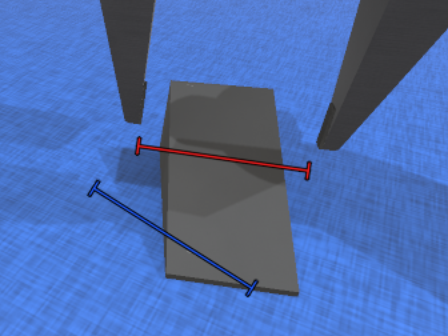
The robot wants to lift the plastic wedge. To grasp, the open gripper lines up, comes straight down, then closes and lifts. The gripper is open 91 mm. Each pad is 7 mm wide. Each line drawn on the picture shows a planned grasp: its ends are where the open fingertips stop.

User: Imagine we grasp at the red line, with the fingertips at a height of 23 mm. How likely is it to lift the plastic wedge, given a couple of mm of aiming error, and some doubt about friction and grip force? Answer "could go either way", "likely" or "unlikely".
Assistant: likely
